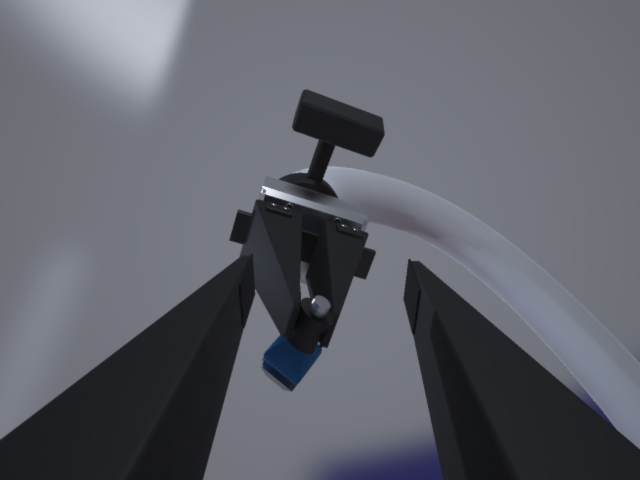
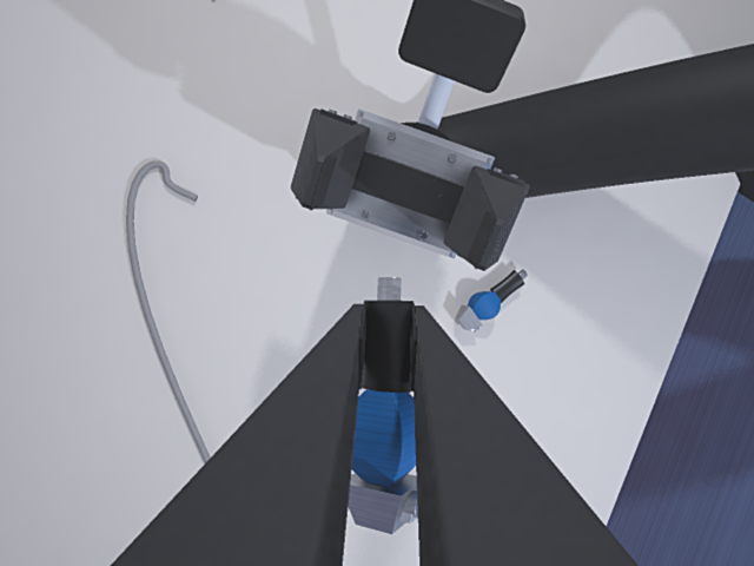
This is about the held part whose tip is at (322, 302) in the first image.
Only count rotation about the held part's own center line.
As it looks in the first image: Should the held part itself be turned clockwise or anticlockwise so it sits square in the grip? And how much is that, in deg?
anticlockwise, 27.1°
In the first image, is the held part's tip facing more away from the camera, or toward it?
toward
